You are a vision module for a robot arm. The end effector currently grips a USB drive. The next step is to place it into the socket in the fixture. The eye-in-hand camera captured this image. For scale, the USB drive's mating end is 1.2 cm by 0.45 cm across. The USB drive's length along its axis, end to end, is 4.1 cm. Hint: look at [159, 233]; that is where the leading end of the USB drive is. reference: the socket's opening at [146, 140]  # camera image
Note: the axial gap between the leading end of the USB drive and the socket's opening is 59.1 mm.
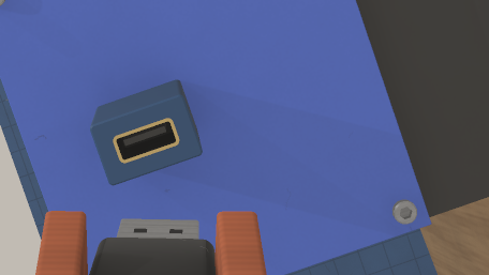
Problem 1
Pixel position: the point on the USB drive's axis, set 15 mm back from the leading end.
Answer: [155, 269]

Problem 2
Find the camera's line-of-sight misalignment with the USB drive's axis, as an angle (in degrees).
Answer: 19°

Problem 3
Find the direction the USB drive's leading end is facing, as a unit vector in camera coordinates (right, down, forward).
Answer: [0.04, -0.07, 1.00]

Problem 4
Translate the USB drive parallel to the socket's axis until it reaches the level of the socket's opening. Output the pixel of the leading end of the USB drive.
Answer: [157, 148]

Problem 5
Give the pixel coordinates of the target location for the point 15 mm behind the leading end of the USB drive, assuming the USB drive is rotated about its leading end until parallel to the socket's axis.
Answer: [160, 267]

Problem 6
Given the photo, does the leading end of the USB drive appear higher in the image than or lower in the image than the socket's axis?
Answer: Lower

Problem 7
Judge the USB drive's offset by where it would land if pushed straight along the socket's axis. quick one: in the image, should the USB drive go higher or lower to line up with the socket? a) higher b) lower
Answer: a

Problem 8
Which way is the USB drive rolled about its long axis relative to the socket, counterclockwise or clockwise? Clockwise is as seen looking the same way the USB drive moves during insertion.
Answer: Clockwise

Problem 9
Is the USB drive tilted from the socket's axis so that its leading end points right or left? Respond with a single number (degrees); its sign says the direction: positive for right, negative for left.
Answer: 3

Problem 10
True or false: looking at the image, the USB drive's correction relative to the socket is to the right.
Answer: False

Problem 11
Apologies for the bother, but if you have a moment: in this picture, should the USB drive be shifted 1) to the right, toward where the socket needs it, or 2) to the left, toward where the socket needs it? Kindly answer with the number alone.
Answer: 2

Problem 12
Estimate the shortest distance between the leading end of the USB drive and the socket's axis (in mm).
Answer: 3 mm
